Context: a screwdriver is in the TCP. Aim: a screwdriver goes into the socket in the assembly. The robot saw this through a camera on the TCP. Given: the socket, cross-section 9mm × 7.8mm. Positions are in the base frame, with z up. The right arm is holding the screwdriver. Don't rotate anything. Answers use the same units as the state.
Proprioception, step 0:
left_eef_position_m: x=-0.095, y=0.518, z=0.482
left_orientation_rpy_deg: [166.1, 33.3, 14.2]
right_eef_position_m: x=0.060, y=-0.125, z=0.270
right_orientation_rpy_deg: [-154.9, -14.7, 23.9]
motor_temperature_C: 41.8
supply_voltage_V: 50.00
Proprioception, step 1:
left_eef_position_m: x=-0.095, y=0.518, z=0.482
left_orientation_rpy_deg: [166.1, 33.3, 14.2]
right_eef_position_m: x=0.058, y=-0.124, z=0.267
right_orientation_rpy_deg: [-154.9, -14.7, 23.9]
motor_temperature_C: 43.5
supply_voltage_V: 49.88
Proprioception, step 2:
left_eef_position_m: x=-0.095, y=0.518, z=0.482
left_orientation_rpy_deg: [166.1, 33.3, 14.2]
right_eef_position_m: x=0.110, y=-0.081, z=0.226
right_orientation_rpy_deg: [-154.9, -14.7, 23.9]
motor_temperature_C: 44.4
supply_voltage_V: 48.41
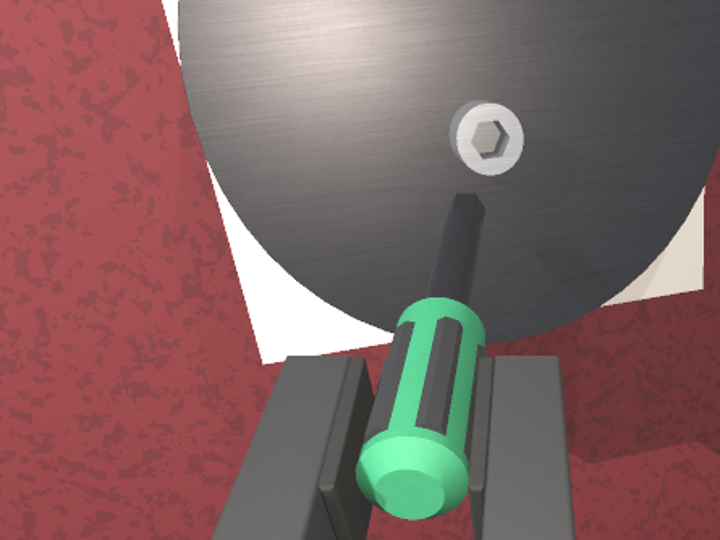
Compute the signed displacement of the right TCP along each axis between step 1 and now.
x=0.052, y=0.043, z=-0.041
